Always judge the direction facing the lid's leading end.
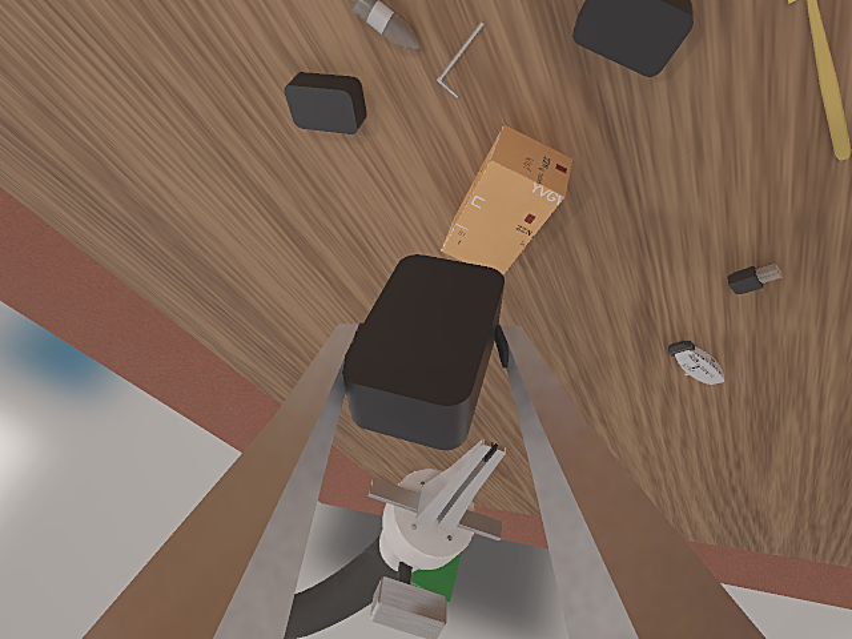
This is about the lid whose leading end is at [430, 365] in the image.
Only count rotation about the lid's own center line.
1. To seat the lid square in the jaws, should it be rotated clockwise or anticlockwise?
clockwise
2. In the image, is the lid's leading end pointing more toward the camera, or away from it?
away
